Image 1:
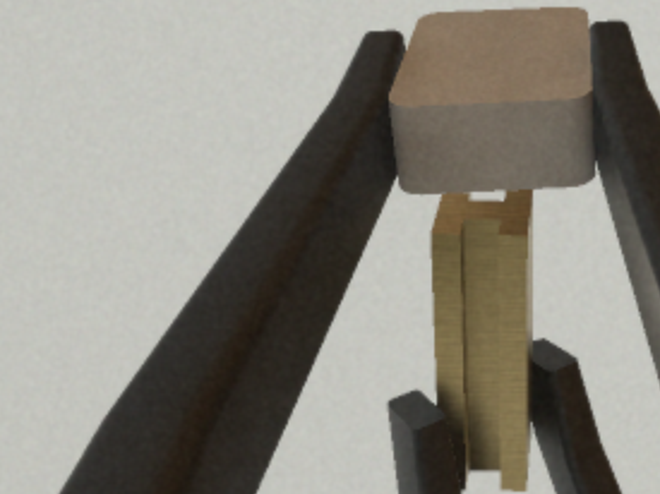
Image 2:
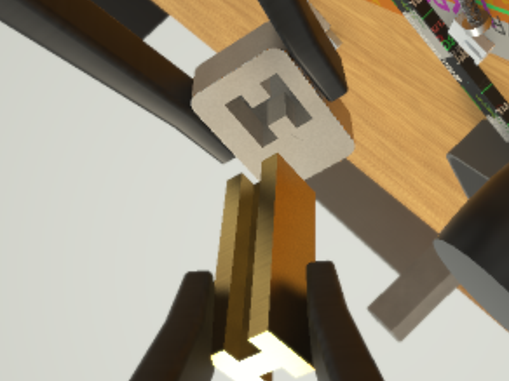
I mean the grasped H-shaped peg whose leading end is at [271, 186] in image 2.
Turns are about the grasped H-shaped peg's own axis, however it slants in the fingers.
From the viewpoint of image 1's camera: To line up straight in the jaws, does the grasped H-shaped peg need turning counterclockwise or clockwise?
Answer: Counterclockwise
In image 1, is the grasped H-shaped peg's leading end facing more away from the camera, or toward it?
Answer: Toward
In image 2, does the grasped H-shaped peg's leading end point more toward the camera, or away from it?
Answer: Away
